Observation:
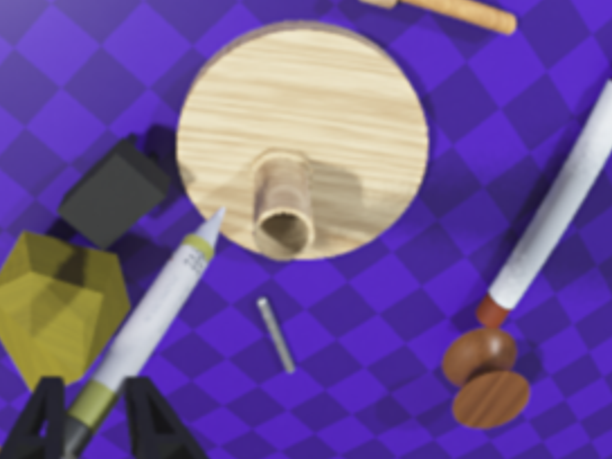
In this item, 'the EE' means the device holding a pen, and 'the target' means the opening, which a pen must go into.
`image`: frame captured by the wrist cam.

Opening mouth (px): (283, 234)
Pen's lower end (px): (223, 208)
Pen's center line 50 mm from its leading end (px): (148, 323)
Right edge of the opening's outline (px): (309, 235)
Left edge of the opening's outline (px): (256, 234)
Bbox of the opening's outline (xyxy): [256, 211, 309, 256]
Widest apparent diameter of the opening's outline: 53 px
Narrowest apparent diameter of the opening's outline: 44 px
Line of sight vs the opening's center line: 34°
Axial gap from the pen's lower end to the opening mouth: 5.2 mm
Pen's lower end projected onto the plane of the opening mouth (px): (224, 199)
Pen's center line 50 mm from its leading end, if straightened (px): (214, 307)
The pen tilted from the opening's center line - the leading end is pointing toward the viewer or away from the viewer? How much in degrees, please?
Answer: Toward, 14°
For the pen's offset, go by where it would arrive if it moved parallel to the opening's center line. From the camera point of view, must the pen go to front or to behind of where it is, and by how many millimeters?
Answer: To behind, 13.3 mm
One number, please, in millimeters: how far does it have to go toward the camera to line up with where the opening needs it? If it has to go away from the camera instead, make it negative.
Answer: -13.3 mm
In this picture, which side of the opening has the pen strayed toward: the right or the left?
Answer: It has strayed toward the left.
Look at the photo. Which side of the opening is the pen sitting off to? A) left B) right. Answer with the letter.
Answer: A
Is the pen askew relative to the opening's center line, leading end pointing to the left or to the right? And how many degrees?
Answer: Right, 23°
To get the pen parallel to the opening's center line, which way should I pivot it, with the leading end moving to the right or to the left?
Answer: Left
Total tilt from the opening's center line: 27°
